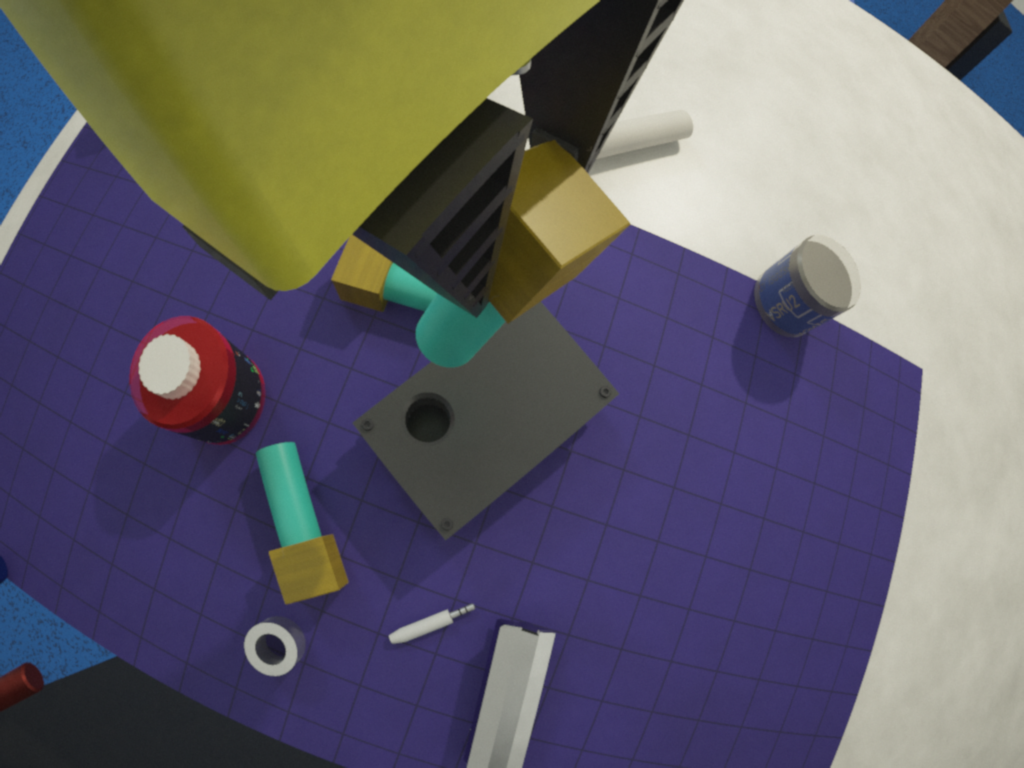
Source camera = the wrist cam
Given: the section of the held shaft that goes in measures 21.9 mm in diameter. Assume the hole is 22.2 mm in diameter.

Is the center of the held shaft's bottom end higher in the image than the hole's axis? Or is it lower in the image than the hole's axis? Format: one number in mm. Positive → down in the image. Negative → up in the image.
-14.6

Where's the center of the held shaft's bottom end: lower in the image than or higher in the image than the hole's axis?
higher

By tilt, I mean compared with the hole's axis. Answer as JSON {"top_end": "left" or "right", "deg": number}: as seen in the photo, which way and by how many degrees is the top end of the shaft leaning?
{"top_end": "right", "deg": 18}

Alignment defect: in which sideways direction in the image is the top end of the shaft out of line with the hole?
Right

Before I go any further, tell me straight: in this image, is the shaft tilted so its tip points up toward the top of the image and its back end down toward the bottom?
No

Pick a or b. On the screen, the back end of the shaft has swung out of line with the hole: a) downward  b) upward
b

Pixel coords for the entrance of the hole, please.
(427,418)

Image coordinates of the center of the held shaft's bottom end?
(446,337)

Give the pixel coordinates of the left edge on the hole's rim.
(404,418)

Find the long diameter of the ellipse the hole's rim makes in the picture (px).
46

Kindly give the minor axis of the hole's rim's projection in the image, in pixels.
45

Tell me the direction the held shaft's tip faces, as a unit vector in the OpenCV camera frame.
[-0.42, 0.35, 0.84]

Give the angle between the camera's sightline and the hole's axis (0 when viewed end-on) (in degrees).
9

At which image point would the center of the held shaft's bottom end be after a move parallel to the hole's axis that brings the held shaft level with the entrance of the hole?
(444,389)

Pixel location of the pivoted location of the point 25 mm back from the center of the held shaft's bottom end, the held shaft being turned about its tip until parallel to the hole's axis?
(447,312)
